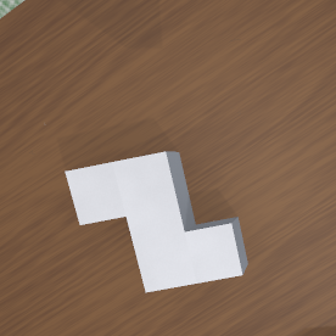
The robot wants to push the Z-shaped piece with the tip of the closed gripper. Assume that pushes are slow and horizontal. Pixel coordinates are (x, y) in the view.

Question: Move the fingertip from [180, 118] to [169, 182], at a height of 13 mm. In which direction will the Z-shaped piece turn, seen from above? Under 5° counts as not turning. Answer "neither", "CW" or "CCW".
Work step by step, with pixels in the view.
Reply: In the view, it goes mostly down.
The center of mass is at [162, 220].
The push's line passes through the center of mass.
Pushing down, through the center of mass, slides it with almost no turn.
Answer: neither
